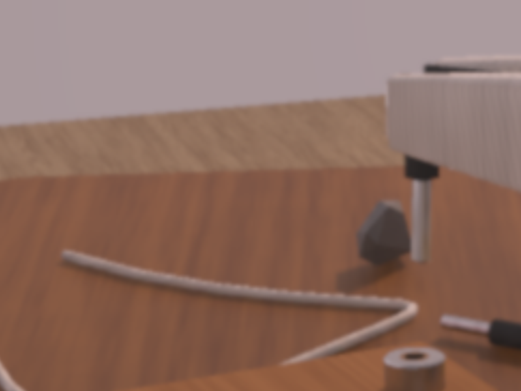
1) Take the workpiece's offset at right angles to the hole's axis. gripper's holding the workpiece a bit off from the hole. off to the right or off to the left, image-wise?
to the right
